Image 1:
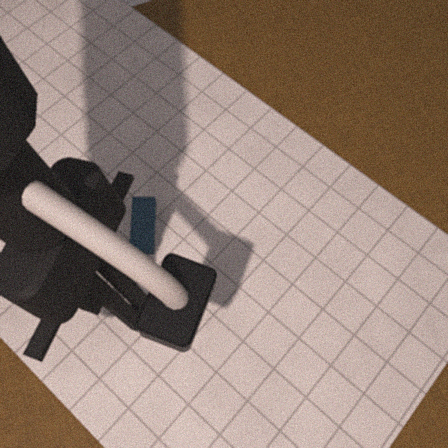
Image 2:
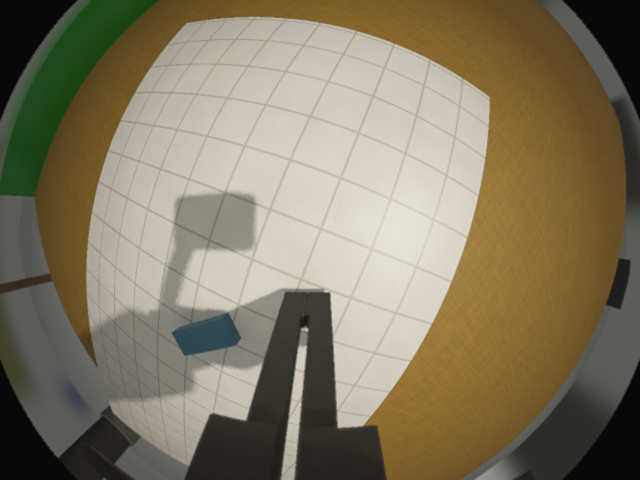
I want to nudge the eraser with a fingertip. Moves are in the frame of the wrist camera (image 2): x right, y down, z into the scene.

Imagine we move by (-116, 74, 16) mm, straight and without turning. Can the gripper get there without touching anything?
No.

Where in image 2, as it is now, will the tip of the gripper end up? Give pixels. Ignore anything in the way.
(183, 362)

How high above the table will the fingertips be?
-3 mm

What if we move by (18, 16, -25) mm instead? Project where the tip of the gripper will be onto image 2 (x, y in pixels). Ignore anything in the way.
(339, 340)
